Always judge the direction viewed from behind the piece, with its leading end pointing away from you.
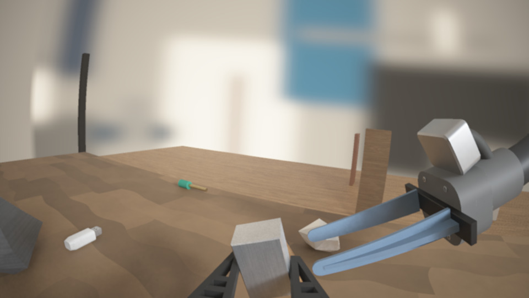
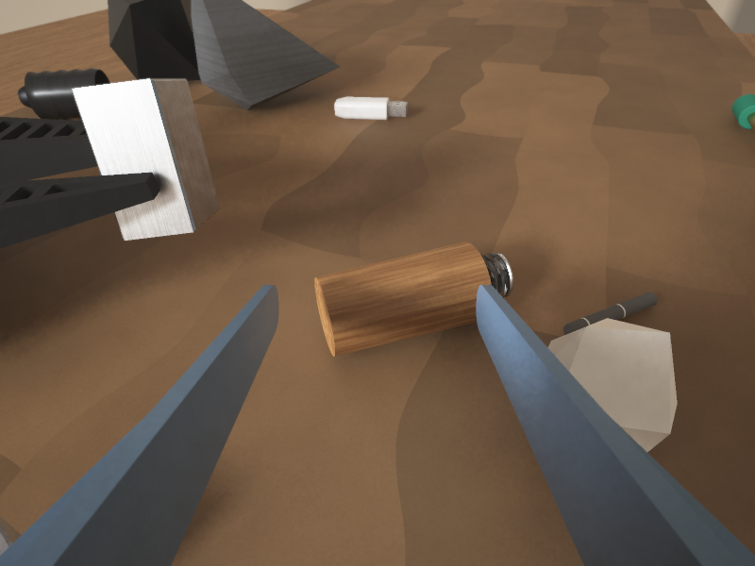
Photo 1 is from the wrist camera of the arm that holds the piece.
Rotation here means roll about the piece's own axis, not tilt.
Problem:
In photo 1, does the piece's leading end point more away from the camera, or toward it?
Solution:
Away

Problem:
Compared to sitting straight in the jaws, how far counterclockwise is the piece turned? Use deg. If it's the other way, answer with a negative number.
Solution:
16

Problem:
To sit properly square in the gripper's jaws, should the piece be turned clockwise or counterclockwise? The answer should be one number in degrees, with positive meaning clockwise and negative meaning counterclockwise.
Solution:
16
